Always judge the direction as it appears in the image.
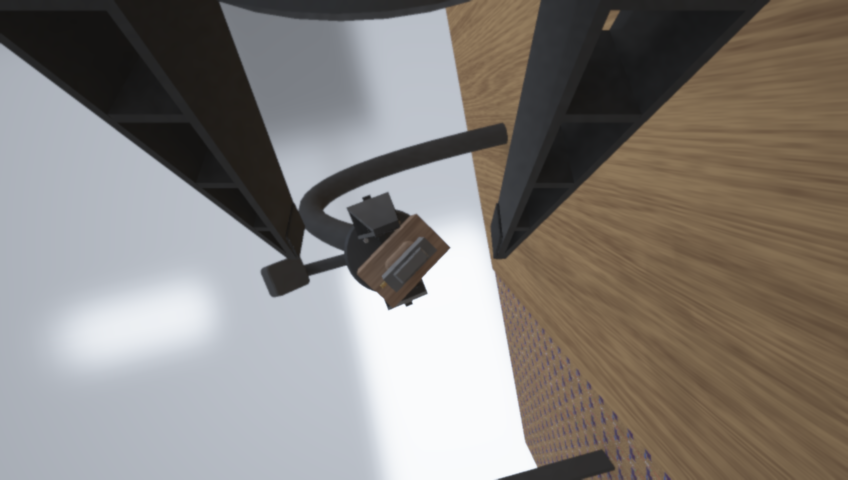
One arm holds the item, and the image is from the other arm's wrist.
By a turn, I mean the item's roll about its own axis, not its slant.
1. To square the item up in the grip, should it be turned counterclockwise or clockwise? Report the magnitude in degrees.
24° clockwise

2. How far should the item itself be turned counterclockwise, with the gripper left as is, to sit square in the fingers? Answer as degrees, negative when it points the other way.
-24
